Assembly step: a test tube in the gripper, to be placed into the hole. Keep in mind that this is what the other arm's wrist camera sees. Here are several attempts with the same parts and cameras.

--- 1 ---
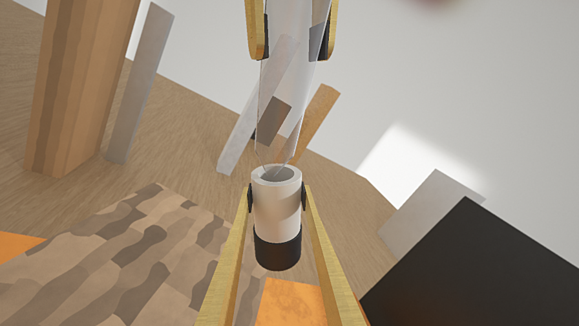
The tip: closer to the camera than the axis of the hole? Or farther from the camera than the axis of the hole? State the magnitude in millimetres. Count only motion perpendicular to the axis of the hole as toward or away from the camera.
3.5 mm closer

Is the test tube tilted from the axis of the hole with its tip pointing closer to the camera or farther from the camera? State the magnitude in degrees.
21° farther

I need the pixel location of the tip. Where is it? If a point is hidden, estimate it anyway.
[270, 173]

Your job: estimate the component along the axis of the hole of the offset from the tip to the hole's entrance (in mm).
1.4

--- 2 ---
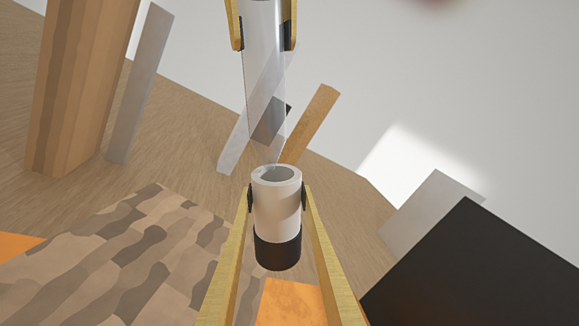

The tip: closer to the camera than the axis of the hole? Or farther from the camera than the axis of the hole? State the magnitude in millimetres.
4.3 mm farther

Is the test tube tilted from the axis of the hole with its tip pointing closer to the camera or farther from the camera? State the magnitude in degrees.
0°

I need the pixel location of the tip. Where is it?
[269, 169]

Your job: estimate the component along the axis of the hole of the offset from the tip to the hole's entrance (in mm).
1.5

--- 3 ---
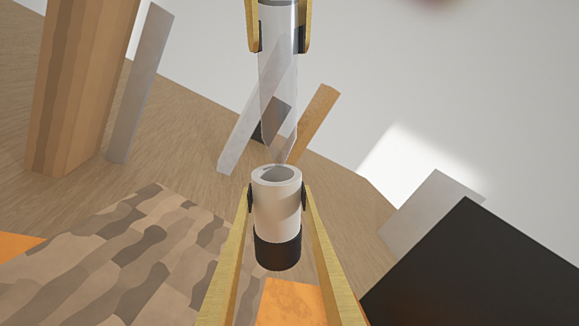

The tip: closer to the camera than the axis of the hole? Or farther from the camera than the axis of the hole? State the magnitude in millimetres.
11.7 mm farther

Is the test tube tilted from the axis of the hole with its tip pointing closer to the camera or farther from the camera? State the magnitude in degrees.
0°

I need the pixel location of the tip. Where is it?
[279, 165]

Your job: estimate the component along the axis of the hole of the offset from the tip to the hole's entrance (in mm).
1.0

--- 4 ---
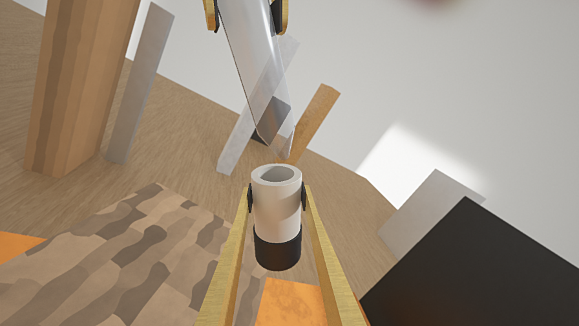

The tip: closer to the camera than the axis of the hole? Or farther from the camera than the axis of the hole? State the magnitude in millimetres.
1.8 mm farther

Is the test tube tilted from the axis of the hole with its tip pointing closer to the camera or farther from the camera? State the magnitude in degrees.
9° farther

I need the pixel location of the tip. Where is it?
[284, 157]

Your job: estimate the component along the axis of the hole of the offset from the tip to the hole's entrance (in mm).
11.8

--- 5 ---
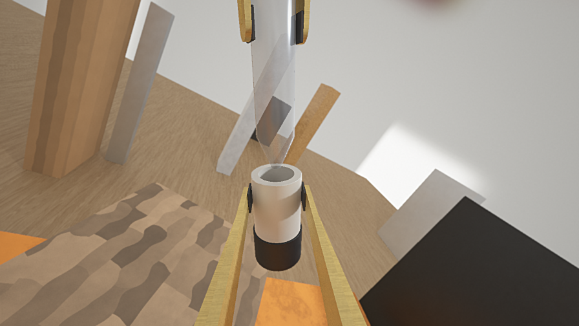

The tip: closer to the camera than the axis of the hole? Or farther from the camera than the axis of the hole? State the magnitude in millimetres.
0.0 mm

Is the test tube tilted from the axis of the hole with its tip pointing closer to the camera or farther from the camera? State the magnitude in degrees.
0°

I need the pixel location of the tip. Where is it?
[276, 166]

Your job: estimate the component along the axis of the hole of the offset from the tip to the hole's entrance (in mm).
5.2

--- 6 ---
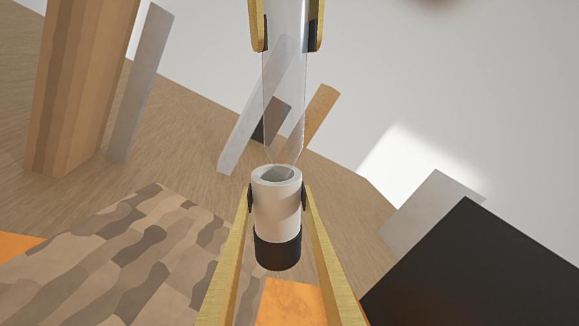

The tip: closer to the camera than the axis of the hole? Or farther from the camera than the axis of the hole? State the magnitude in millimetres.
7.1 mm closer

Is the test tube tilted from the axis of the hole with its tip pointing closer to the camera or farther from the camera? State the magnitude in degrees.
1° closer

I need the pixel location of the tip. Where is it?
[283, 177]

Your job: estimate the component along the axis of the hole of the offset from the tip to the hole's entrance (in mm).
0.2

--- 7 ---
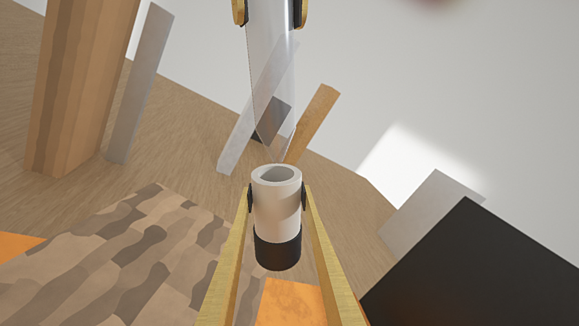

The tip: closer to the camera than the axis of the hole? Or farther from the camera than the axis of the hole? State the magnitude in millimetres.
5.8 mm closer

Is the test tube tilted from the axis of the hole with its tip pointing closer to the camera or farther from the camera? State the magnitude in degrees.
1° farther

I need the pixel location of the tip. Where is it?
[277, 161]

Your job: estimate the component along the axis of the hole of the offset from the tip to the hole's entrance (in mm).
12.0

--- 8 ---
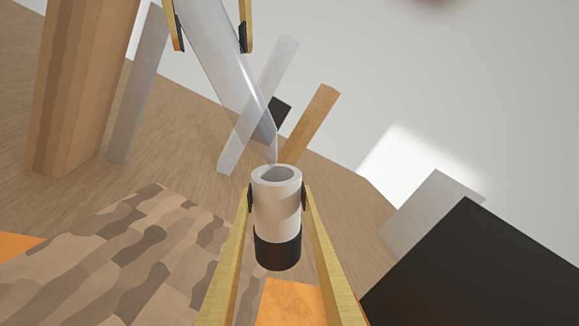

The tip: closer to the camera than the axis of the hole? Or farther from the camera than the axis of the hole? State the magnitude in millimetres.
3.8 mm farther

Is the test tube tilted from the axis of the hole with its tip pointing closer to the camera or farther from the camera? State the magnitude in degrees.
2° farther

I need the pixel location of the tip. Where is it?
[273, 164]

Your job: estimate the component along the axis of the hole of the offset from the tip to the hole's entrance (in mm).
5.7
